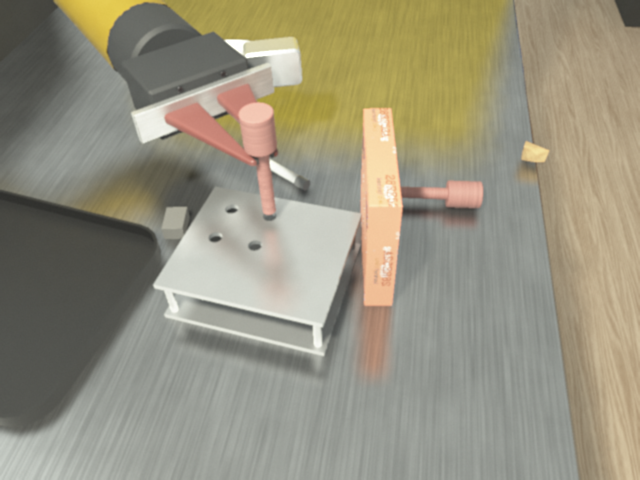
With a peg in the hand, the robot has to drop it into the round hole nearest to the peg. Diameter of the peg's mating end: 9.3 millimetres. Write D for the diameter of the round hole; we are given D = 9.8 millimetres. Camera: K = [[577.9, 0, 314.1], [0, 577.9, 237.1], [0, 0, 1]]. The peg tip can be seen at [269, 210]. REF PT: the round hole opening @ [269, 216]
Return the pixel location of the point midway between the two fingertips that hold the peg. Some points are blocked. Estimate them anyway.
[265, 159]
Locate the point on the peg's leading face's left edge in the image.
[264, 211]
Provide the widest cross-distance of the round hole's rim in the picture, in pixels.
14 px
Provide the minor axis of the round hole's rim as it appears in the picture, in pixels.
9 px
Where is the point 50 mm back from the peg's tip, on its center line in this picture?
[261, 155]
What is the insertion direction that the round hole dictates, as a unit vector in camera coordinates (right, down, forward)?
[0.03, 0.69, 0.72]
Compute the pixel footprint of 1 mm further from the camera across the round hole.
1.0
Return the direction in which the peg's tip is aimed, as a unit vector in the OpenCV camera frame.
[0.04, 0.69, 0.73]
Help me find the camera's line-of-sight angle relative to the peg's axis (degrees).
46°
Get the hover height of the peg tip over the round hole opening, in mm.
8.1 mm
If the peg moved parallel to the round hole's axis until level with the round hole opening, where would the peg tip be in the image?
[270, 218]
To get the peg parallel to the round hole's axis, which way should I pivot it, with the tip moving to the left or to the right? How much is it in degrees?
Left, 1°
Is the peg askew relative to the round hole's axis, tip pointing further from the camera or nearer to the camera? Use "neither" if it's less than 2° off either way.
neither
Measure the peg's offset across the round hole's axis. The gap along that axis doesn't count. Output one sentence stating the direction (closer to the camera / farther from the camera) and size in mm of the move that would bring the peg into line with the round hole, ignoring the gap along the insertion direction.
Move it 2.8 mm farther from the camera.
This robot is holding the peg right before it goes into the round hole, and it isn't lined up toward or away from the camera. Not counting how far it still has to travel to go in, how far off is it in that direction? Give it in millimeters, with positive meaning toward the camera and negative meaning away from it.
+2.8 mm
